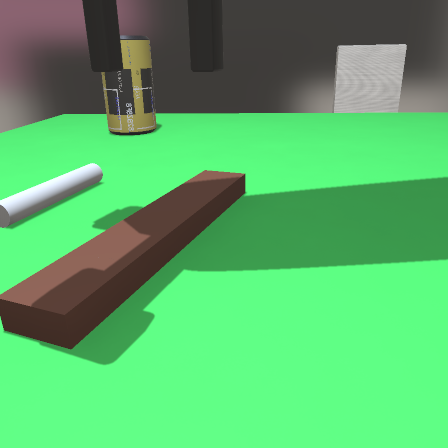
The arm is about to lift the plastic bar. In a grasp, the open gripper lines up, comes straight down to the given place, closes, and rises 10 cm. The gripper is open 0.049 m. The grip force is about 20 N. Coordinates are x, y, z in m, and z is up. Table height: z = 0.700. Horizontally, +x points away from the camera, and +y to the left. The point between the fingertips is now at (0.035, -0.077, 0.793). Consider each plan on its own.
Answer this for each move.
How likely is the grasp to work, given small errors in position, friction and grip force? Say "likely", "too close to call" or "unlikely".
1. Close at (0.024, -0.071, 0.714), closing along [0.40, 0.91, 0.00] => too close to call
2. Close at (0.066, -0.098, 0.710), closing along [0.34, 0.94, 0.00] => likely
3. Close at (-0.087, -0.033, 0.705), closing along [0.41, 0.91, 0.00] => unlikely
